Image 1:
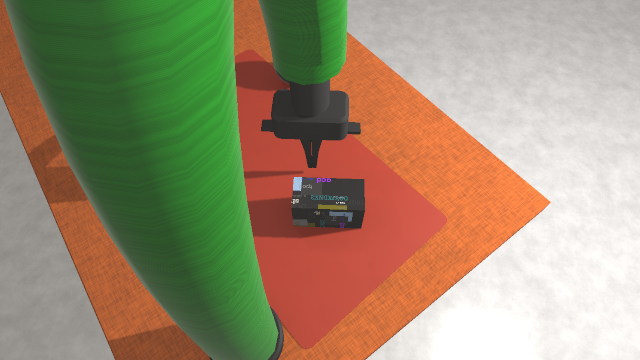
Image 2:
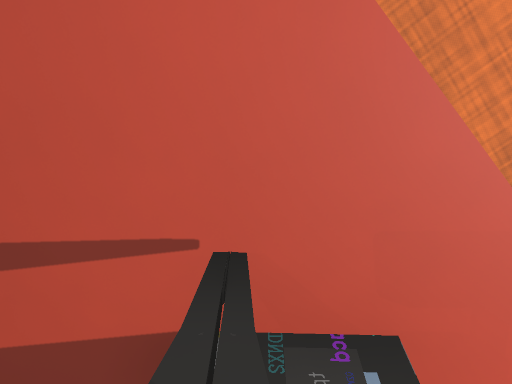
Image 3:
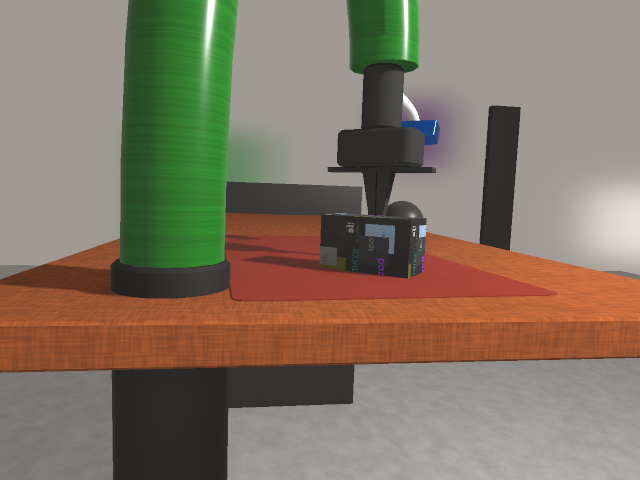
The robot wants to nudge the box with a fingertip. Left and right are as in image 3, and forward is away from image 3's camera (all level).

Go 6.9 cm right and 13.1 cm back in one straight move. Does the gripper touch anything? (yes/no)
yes
